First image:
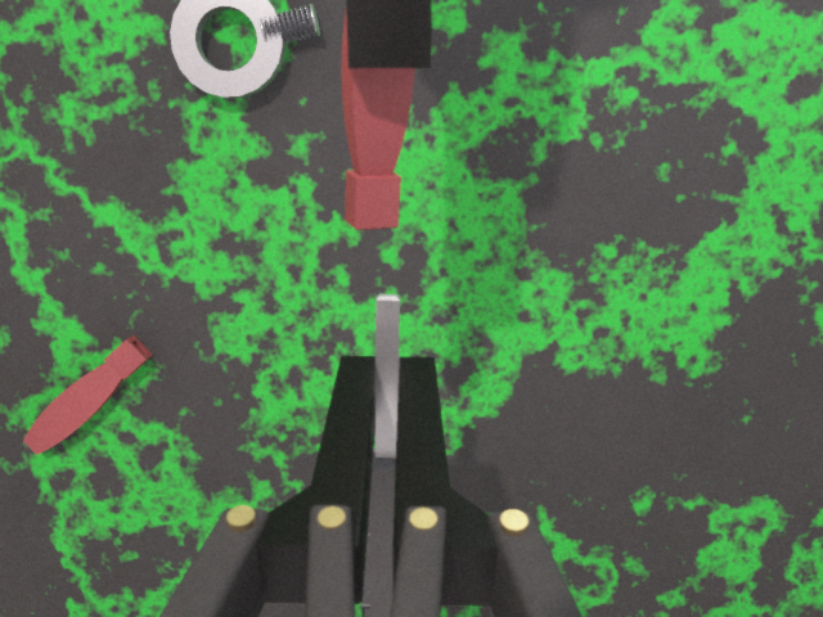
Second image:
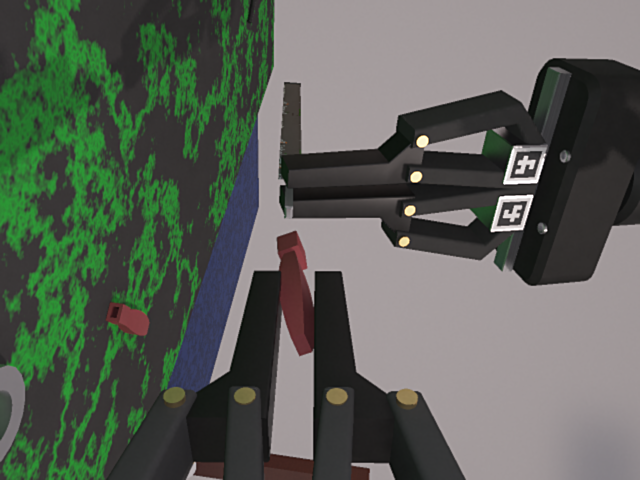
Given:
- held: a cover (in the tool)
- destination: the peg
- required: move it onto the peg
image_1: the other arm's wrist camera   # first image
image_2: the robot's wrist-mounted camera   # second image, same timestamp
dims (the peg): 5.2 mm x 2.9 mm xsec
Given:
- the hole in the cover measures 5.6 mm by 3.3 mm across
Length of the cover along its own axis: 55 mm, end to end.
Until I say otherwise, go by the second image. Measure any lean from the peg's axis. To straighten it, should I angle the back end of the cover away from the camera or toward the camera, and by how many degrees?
Away from the camera, 2 degrees
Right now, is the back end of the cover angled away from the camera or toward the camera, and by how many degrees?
Toward the camera, 2 degrees
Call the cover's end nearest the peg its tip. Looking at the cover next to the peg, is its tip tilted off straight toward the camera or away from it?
Its tip is tilted off away from the camera.
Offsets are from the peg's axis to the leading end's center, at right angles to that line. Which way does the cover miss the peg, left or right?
right
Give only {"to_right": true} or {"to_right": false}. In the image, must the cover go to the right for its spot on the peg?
{"to_right": false}
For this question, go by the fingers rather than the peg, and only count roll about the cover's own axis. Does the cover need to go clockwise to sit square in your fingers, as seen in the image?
Yes
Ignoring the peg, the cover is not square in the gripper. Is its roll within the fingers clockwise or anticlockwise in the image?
Anticlockwise
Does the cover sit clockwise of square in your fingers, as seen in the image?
No
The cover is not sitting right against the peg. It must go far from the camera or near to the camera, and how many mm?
Near to the camera, by 3.6 mm.
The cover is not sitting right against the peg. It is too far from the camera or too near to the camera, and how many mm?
Too far from the camera, by 3.6 mm.
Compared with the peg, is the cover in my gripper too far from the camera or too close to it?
It's too far from the camera.
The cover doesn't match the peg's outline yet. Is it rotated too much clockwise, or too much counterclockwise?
It's rotated too much counterclockwise.
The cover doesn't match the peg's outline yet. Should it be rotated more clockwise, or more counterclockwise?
It should be rotated more clockwise.
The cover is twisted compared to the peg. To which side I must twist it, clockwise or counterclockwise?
Clockwise
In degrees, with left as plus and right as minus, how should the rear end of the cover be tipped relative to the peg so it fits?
+3°
